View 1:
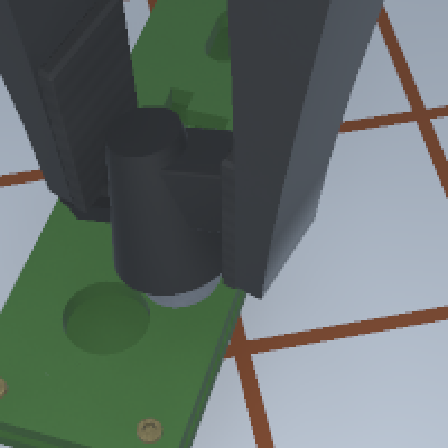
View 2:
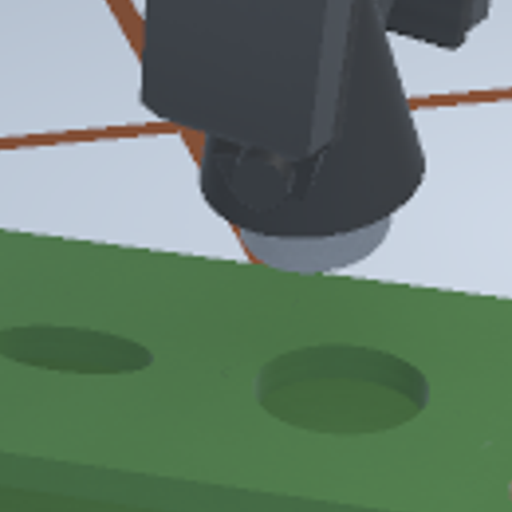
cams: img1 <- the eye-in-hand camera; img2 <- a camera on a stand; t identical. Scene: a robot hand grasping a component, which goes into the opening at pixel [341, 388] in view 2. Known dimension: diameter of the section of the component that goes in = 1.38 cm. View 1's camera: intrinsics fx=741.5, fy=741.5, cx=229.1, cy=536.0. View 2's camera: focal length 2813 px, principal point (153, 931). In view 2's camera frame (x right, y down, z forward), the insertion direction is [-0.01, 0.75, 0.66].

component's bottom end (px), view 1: (182, 278)
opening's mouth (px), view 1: (106, 317)
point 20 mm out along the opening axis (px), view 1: (85, 235)
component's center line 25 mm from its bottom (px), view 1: (146, 142)
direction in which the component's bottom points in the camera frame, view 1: [0.14, 0.45, 0.88]
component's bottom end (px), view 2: (315, 229)
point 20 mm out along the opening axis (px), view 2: (353, 180)
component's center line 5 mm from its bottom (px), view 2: (312, 182)
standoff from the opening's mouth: 8.4 mm
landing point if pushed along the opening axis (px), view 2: (311, 311)
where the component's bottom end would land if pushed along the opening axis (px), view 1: (184, 309)
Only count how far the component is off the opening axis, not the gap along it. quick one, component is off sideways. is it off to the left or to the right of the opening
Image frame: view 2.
to the left
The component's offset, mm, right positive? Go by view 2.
-3.1 mm
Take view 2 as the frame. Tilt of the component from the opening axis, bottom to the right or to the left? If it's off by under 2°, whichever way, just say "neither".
right
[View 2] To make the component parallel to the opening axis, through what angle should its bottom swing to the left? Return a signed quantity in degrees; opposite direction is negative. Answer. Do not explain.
+6
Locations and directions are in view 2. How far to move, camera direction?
13.8 mm toward the camera.
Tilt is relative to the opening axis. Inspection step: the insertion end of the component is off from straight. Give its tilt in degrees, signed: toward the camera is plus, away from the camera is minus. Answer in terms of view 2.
-9°
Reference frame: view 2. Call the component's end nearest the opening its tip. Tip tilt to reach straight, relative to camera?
9° toward the camera.
